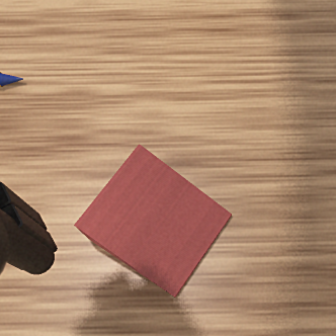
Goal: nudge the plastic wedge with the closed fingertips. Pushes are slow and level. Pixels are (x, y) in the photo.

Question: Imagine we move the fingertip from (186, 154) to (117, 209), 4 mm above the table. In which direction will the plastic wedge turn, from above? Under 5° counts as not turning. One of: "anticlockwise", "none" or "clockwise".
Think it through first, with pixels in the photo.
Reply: In the photo, it goes mostly left.
The center of mass is at (146, 214).
The push's line passes above the center of mass.
Pushing left, above the center of mass, turns it counterclockwise.
Answer: anticlockwise
